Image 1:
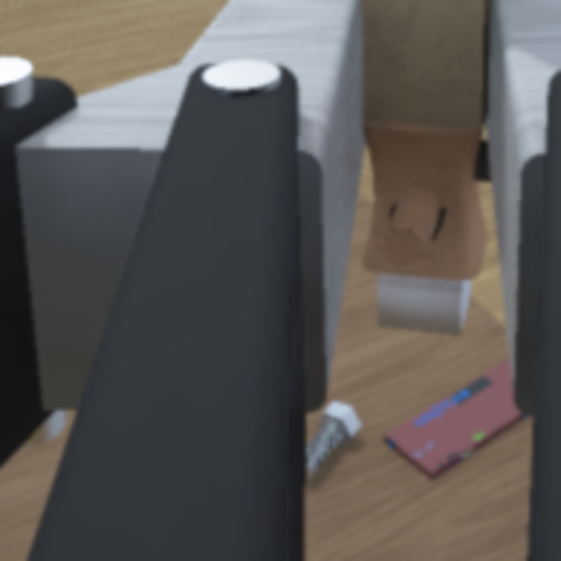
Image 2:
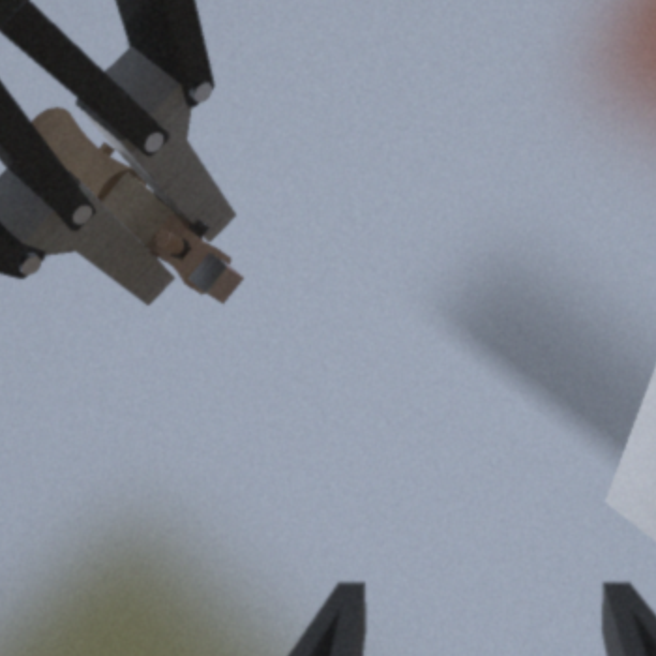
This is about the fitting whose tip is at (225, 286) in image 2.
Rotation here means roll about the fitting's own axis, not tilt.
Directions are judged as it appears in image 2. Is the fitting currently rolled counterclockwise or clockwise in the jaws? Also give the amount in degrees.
9° counterclockwise
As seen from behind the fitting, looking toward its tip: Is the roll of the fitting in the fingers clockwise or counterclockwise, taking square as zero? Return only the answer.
Clockwise
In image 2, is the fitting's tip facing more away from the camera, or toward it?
Toward
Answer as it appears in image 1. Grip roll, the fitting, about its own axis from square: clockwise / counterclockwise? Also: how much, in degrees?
9° clockwise
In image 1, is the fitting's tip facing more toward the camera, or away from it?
Away
